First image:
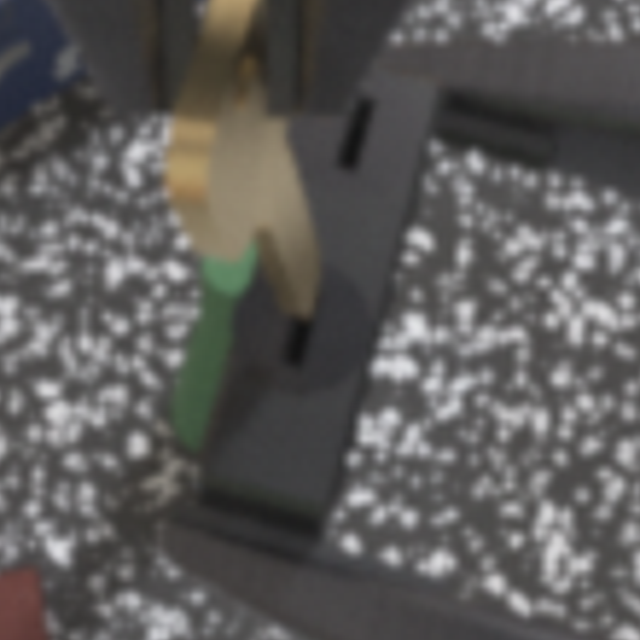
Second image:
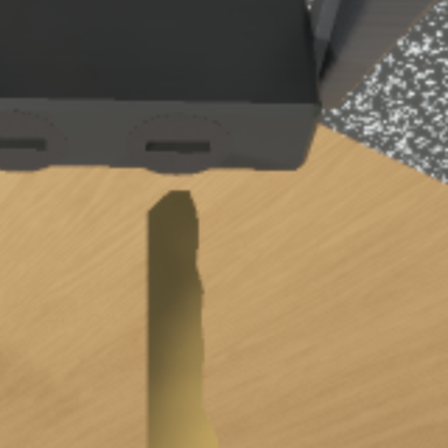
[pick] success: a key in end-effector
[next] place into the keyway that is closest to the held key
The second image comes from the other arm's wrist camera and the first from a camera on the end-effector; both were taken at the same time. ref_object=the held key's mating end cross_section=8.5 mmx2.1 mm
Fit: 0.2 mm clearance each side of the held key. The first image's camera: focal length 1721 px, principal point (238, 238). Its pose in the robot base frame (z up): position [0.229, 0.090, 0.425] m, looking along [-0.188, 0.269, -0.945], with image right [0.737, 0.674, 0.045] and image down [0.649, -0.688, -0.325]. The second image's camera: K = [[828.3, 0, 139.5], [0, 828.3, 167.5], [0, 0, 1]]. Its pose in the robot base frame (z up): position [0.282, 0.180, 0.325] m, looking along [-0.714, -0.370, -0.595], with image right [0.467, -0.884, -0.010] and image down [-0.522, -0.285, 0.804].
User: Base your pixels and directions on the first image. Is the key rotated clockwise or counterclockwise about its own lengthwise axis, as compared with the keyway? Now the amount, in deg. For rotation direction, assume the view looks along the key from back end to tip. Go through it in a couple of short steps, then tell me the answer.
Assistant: Across its tip, its midline runs from (292, 301) to (313, 305)
Matched to the keyway, that would run from (292, 301) to (313, 305)
So it's rolled about 0°
So: 0°
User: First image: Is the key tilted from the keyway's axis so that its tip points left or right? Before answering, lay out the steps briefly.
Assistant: Tip at (303, 303)
50 mm back along its center line: (222, 75)
If it were straight, that would be at (323, 92)
The difference has a component of 102.5 px left
At about 13.95 px/mm, that's 102.5 / 13.95 = 7.3 mm
Its back end leans asin(7.3 / 50) = 8° that way, so its tip points right
So: Right
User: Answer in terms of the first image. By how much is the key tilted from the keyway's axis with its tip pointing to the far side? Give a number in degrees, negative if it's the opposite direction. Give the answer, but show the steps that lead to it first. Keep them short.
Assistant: If it were straight, the key would be seen about 18° from end-on
It's seen about 20° from end-on
Its back end leans 20 - 18 = 2° to the far side, so its tip points to the near side
So: -2
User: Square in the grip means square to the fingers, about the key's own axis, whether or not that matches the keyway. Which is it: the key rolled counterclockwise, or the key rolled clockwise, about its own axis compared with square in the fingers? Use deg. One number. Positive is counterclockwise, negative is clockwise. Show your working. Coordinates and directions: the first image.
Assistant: Across its tip, its midline runs from (292, 301) to (313, 305)
Square in the fingers, that would run from (292, 304) to (313, 303)
So it's rolled about 15° clockwise
So: -15
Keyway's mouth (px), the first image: (300, 326)
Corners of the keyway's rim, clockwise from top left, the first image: (300, 283), (323, 289), (301, 369), (277, 362)
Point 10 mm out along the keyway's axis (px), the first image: (303, 296)
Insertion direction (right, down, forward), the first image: [0.01, 0.34, 0.94]
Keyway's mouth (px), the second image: (178, 146)
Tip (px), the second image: (179, 193)
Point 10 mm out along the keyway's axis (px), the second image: (180, 210)
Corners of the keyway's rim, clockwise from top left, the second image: (146, 140), (212, 141), (210, 152), (145, 150)
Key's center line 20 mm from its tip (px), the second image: (181, 346)
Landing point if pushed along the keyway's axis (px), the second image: (178, 146)
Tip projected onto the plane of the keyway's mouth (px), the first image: (300, 325)
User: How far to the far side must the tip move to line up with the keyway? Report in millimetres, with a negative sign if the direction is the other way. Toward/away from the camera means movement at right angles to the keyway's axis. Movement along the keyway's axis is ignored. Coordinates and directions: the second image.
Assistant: 0.0
